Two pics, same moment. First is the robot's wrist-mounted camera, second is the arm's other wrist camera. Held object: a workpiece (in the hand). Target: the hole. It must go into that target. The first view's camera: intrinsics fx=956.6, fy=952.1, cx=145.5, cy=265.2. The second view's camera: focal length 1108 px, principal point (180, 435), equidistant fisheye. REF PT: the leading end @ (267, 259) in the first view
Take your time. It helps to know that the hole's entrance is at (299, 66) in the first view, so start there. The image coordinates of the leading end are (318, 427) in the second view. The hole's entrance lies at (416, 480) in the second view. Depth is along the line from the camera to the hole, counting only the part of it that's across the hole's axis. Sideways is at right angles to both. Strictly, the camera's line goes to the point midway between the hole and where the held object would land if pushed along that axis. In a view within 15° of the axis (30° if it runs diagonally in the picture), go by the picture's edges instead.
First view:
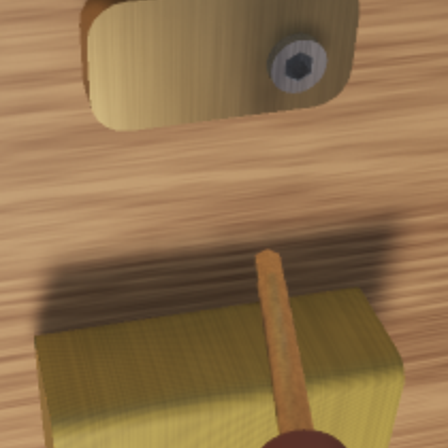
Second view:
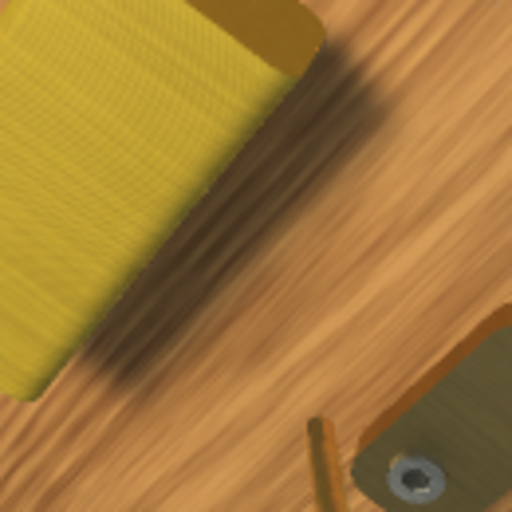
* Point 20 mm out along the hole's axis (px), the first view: (334, 114)
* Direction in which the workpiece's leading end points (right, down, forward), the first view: [0.02, -0.52, 0.86]
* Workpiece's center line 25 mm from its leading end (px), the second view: (331, 505)
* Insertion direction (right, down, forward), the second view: [0.28, -0.59, 0.76]
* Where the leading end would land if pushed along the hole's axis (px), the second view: (340, 357)
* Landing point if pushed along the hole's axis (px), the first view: (234, 195)
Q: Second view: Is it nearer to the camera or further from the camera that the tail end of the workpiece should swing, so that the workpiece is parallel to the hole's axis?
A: Further
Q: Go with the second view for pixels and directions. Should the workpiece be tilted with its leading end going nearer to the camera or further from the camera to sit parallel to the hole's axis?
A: Nearer
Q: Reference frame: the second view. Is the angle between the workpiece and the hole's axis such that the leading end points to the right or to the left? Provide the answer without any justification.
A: Left
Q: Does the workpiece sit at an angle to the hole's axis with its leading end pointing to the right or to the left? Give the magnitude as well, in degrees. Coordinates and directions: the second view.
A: Left, 14°
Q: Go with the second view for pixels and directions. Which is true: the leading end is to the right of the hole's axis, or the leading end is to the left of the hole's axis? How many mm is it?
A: Left, 21.1 mm
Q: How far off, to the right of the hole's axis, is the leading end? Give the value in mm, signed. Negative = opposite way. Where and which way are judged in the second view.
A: -21.1
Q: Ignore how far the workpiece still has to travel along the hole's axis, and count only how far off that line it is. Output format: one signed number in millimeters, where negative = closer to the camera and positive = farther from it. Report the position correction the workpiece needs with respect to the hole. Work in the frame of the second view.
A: 26.3
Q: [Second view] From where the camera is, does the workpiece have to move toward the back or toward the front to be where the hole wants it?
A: back
